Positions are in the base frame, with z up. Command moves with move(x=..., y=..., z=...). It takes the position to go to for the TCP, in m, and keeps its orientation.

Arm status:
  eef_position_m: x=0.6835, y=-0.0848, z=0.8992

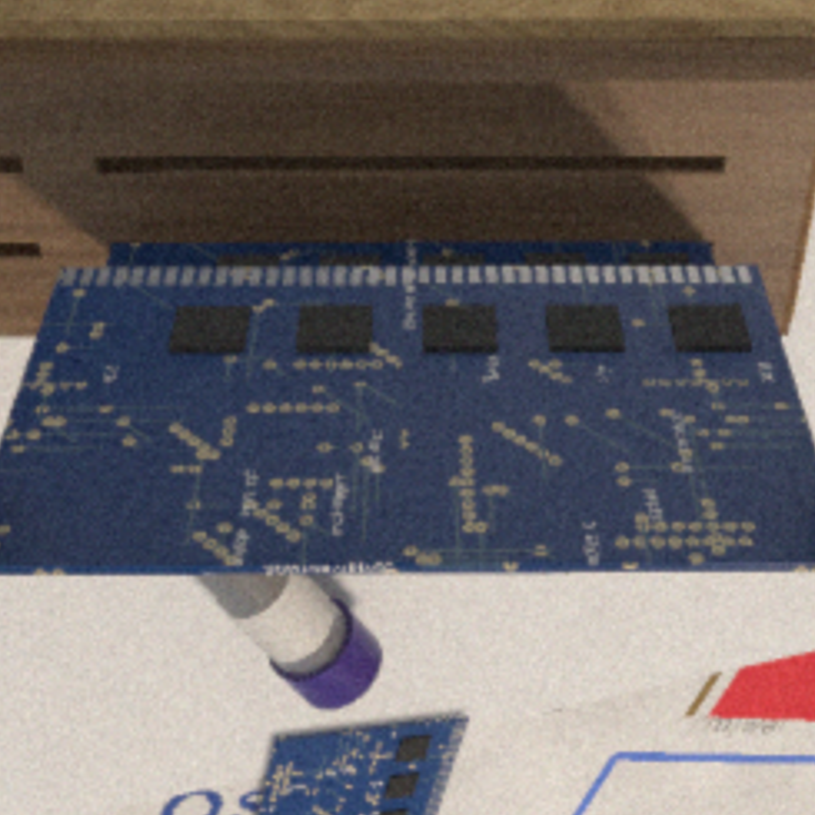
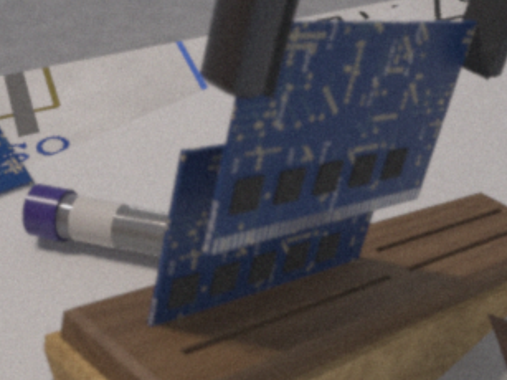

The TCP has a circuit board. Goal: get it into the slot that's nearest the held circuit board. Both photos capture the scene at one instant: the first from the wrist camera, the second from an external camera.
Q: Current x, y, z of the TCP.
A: x=0.6835, y=-0.0848, z=0.8992

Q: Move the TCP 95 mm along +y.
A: move(x=0.6835, y=0.0102, z=0.8992)
